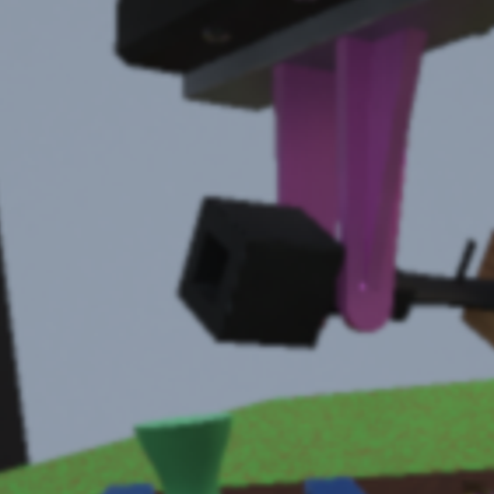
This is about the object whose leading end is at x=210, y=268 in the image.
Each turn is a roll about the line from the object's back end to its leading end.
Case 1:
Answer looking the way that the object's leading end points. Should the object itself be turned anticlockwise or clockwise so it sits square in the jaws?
Clockwise
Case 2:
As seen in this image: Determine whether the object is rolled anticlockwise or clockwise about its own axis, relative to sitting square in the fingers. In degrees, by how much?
Clockwise, 29 degrees
